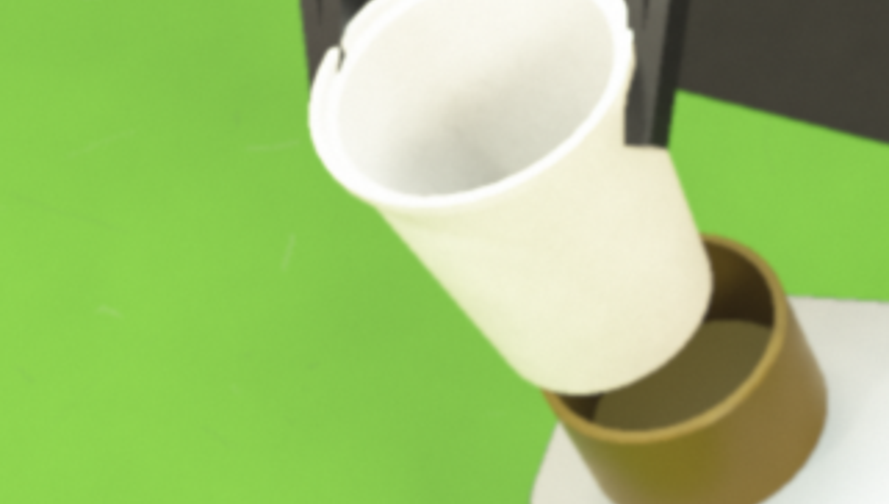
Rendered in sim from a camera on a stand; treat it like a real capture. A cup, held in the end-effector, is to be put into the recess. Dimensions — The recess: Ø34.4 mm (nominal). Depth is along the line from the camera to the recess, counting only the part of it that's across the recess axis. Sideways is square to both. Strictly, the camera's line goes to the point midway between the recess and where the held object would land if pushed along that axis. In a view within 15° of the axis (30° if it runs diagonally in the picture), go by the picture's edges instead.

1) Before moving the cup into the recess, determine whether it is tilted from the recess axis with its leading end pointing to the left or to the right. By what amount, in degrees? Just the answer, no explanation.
right, 1°
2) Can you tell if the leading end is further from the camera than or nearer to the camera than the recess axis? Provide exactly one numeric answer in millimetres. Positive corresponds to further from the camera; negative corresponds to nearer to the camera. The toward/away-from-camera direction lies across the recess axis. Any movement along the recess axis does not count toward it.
+6.5
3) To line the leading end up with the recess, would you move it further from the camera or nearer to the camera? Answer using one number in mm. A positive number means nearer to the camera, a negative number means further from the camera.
+6.5
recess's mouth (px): (660, 333)
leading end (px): (604, 301)
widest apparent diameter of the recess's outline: 240 px
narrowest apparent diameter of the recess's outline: 178 px
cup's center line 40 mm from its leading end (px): (498, 121)
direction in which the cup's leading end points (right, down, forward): [0.20, 0.53, 0.83]
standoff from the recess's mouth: 4.3 mm
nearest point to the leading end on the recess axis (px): (650, 315)
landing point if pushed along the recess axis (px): (614, 319)
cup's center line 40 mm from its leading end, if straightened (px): (503, 119)
